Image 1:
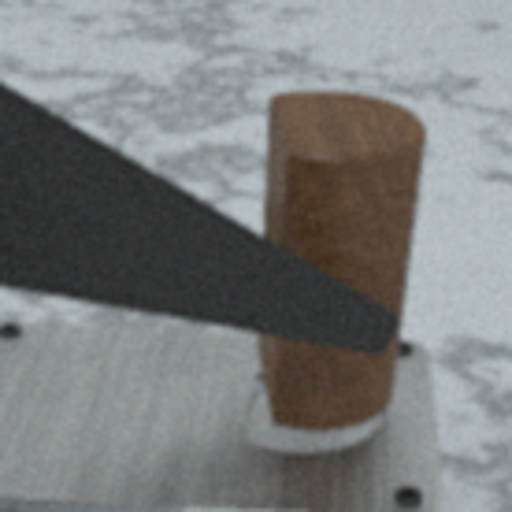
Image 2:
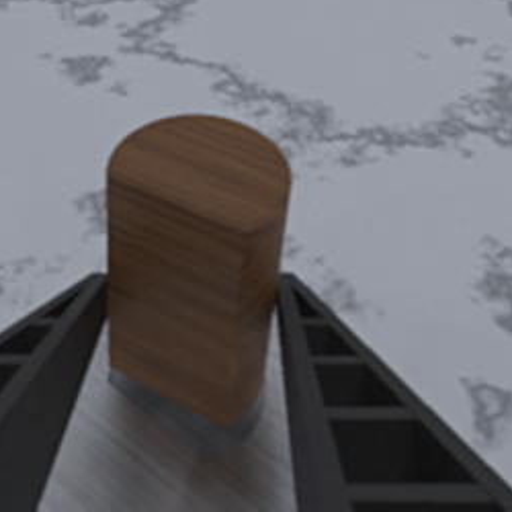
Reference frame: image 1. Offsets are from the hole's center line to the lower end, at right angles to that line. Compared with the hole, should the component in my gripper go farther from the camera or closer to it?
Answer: It should go closer to the camera.
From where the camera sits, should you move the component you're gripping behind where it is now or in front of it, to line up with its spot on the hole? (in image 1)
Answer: In front
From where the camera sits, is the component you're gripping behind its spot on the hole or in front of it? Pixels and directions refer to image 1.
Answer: Behind
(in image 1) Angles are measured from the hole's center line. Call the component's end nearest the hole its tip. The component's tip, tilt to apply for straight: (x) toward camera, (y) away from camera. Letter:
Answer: x
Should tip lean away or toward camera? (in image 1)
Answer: toward
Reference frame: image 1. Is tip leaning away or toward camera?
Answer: away
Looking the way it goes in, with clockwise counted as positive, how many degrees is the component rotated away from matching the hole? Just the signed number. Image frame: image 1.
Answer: -10.2
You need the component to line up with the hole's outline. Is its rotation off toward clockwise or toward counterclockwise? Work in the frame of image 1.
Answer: It's off toward counterclockwise.
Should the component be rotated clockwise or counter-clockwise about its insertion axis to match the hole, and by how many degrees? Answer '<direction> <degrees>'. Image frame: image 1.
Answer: clockwise 10.2
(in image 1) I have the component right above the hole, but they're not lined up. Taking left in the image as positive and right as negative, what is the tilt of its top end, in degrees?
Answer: -1.7°
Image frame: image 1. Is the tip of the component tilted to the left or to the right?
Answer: The tip is tilted to the left.
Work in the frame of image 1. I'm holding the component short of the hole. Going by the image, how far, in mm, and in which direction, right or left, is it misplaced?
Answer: 1.8 mm, right
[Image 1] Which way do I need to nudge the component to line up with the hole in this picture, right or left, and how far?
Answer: Left, 1.8 mm
